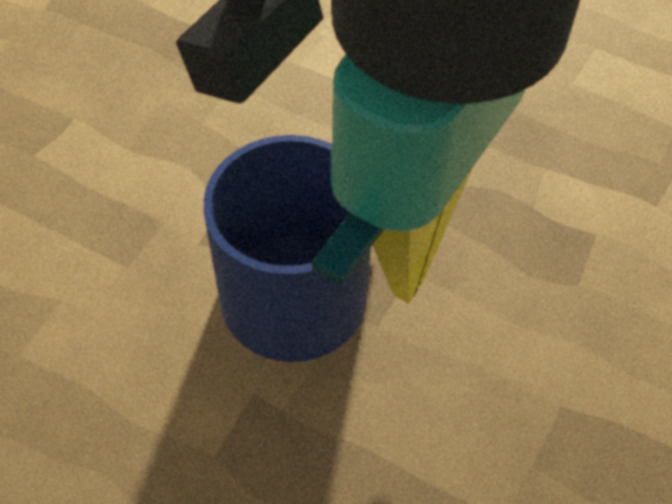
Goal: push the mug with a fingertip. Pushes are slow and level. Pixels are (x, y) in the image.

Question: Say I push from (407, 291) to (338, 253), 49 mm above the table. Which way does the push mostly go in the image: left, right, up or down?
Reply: left

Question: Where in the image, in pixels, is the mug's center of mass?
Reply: (300, 250)

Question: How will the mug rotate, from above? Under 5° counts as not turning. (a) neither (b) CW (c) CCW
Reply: a
